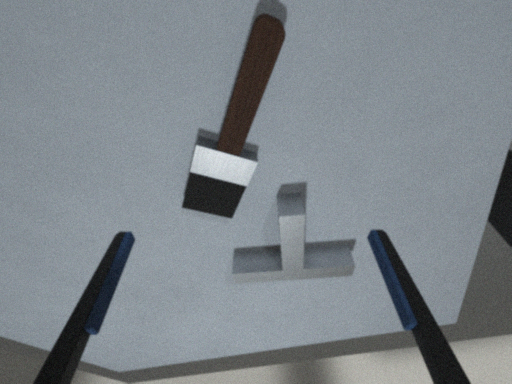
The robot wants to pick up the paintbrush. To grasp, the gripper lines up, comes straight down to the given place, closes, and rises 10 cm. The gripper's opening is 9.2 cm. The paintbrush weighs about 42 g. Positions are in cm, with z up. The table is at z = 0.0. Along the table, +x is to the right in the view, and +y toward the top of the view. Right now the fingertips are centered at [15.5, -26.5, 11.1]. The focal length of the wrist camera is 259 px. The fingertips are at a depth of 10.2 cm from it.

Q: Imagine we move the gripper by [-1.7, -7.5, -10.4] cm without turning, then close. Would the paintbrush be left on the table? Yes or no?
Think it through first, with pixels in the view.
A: Open fingertips: [181, 192] and [285, 191]
Their height above the table: 0.7 cm
Way in: clear.
The fingers overlap it by 0.5 cm from their tips.
Width at the pads: 4.8 cm
Once gripped, the pads press on it about 10° from head-on.
Weight: about 42 g
Center of mass: [226, 154], 4.2 cm horizontally from the middle of where it's gripped
The pads can hold that.
Answer: No

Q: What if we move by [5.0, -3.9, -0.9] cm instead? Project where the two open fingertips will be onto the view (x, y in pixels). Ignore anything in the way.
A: [261, 265] and [435, 263]

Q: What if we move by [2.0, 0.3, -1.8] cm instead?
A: [190, 197] and [401, 196]

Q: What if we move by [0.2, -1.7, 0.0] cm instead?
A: [150, 259] and [360, 257]

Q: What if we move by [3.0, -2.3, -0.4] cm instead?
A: [217, 257] and [413, 255]

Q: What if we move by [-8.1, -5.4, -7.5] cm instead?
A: [80, 199] and [205, 198]

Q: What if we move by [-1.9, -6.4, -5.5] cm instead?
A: [162, 227] and [290, 226]

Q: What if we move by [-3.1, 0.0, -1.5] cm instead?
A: [72, 208] and [285, 206]
